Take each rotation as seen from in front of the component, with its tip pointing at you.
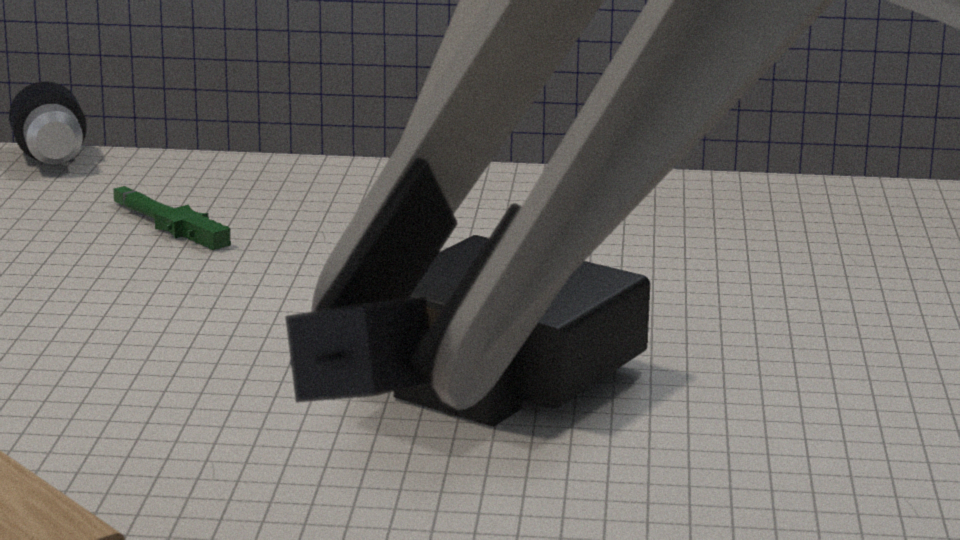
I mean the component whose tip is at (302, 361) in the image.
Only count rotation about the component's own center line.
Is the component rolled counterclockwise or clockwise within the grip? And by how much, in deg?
30° counterclockwise
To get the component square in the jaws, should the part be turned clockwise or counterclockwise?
clockwise
